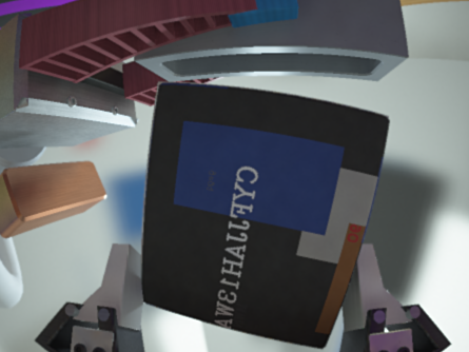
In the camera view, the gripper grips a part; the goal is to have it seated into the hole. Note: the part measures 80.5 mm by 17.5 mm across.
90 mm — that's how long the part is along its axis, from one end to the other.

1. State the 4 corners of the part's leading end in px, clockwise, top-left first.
(159, 81), (390, 116), (377, 121), (177, 89)
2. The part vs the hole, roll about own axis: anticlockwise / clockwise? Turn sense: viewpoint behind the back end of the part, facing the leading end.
Anticlockwise
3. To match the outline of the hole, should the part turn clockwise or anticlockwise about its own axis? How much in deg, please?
3.0° clockwise
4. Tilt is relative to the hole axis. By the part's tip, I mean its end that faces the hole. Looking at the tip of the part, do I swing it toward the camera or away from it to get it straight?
Away
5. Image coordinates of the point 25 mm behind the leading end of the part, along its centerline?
(260, 164)
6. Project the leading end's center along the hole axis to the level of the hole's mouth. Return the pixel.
(271, 54)
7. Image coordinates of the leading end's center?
(272, 95)
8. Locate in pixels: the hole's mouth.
(270, 63)
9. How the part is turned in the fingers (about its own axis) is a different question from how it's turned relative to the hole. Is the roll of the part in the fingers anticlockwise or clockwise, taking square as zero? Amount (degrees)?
10.4° anticlockwise
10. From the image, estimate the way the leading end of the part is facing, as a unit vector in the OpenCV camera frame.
[0.16, -0.95, -0.27]
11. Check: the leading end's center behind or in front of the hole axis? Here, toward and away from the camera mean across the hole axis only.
In front
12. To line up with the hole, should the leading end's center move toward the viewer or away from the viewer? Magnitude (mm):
9.8 mm away
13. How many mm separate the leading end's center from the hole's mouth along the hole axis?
15.7 mm
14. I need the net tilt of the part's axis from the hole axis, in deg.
9.7
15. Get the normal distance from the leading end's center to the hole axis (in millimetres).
9.8
